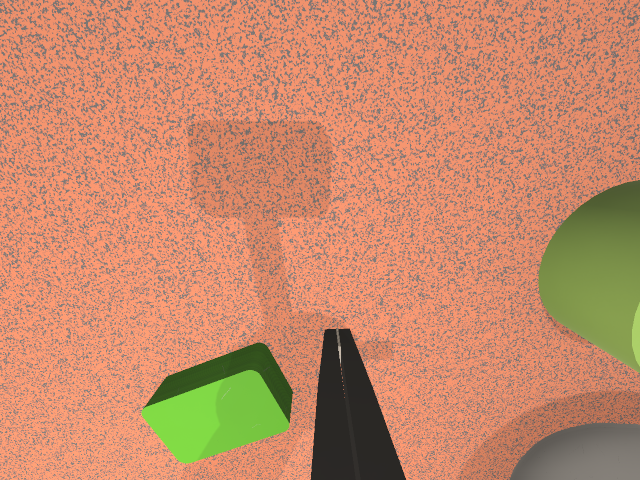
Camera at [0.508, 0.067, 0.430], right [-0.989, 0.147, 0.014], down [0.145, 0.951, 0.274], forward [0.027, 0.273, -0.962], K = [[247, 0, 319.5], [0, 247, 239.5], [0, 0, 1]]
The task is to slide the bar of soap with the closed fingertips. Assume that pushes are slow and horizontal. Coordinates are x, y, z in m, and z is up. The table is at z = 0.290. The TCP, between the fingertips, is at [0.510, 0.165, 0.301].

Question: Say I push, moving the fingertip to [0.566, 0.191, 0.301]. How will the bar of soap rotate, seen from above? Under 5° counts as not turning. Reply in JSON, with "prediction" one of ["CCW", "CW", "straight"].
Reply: {"prediction": "straight"}

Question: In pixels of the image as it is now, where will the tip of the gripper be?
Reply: [257, 380]

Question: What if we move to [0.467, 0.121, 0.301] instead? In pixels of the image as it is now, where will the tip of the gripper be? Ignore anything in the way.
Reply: [403, 258]
